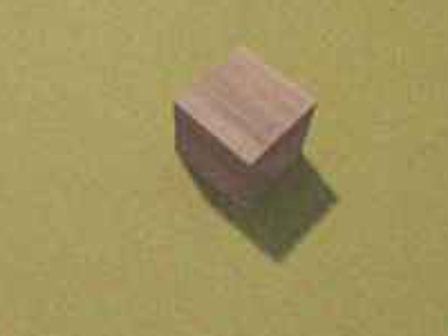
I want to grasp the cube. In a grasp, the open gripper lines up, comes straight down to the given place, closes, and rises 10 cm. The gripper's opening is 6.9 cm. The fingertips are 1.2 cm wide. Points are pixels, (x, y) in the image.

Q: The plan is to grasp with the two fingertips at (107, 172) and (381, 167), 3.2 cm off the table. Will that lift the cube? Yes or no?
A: No
